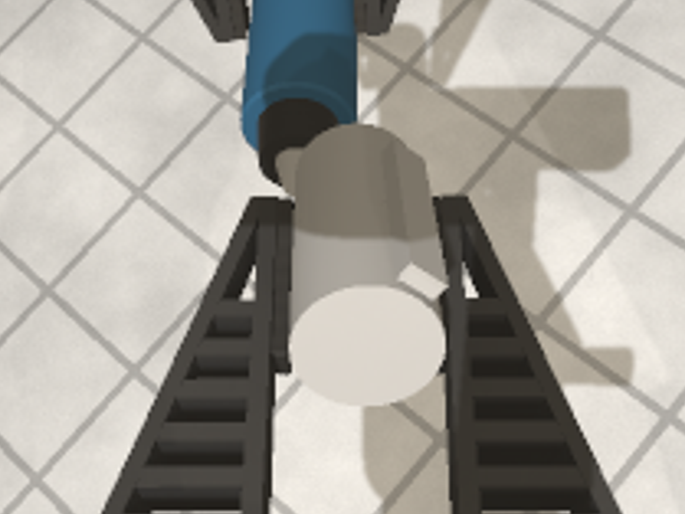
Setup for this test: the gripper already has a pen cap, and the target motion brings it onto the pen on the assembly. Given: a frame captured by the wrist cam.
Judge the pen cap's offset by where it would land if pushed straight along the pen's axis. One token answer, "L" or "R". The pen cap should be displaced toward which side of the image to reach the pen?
L
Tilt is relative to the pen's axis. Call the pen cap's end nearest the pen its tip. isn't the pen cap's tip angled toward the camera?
no
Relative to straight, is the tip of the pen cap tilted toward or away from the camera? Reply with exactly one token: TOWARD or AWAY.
AWAY
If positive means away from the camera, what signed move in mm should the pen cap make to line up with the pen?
+11.7 mm
